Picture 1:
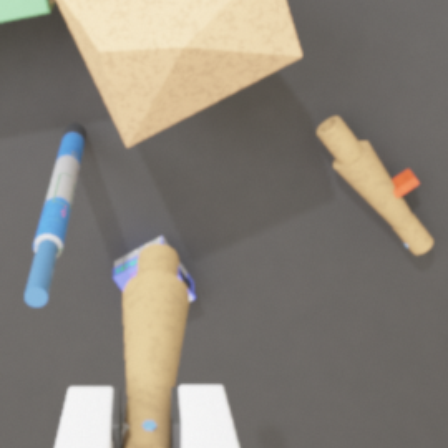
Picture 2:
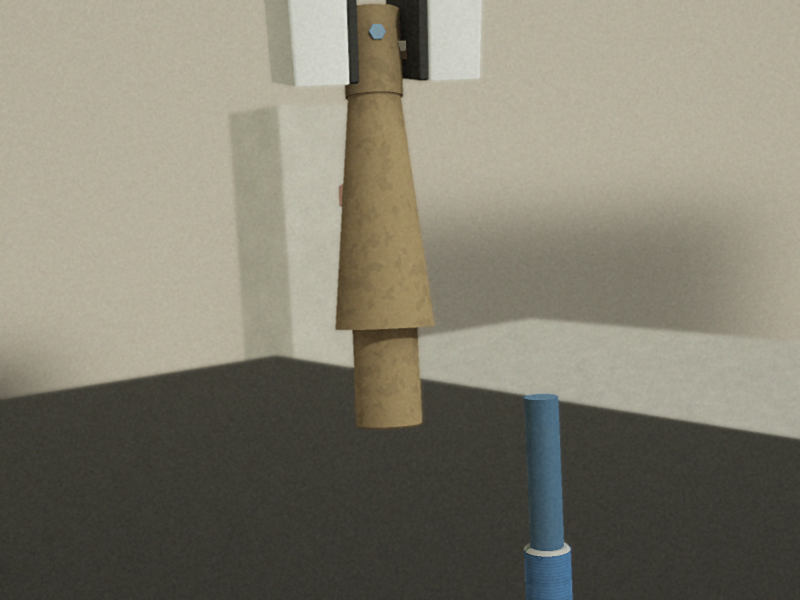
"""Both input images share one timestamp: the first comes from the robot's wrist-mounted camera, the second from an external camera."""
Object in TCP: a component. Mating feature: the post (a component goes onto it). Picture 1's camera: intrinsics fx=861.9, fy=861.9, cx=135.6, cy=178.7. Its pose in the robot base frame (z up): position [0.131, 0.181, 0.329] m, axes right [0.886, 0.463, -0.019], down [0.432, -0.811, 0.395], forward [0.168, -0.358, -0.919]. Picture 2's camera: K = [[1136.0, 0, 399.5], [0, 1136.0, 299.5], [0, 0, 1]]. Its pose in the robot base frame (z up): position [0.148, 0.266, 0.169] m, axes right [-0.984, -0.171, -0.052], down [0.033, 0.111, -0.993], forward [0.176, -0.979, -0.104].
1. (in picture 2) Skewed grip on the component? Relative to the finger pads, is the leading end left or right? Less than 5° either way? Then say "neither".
neither
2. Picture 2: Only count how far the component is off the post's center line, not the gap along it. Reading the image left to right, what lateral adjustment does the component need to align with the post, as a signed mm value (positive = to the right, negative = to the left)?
+26.5 mm
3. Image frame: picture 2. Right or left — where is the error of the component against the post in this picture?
Left
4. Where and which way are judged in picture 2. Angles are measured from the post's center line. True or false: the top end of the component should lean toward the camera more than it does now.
True
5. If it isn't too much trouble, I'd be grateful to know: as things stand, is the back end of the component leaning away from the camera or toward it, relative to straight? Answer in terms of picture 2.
Away
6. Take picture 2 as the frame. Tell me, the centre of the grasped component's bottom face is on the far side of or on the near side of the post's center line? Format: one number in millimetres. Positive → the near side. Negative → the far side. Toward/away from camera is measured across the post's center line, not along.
22.8
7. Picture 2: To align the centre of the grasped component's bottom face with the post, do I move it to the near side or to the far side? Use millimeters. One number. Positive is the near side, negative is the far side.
-22.8
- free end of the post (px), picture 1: (36, 297)
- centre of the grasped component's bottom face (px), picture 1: (158, 260)
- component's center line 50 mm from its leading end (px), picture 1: (150, 394)
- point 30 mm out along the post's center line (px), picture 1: (20, 362)
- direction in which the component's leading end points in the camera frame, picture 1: [0.06, -0.49, 0.87]
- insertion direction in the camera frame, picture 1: [0.02, -0.39, 0.92]
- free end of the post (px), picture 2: (541, 396)
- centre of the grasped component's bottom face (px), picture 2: (389, 425)
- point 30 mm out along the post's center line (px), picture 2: (534, 233)
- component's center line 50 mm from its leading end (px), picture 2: (375, 122)
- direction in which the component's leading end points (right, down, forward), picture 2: [0.05, 1.00, -0.01]
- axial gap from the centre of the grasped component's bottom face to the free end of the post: 0.7 mm
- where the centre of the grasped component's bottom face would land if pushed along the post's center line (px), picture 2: (389, 429)
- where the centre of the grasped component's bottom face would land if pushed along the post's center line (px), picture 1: (158, 259)
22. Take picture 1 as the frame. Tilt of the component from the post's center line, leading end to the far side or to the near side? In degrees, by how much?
near side, 6°
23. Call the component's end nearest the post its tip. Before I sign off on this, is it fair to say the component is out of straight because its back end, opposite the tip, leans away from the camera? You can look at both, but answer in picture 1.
Yes
